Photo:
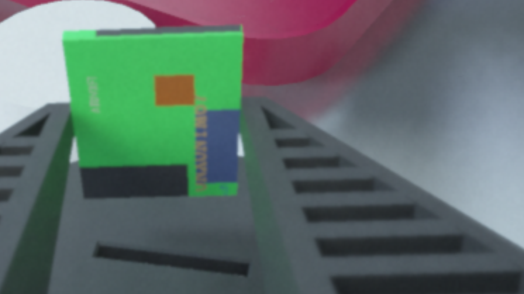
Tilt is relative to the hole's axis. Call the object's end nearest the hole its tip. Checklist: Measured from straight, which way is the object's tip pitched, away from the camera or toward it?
The tip is pitched 3° away from the camera.

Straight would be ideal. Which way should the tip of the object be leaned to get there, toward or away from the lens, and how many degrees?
Toward the lens, 3°

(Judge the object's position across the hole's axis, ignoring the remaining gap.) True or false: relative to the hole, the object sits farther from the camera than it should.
True

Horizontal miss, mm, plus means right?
-1.1 mm

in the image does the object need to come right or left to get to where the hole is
right

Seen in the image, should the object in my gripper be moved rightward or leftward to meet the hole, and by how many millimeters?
Rightward, 1.1 mm

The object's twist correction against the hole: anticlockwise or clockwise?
The twist correction is clockwise.

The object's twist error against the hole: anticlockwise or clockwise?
The twist error is anticlockwise.

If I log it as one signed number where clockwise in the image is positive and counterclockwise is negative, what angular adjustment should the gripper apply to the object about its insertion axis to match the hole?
12°
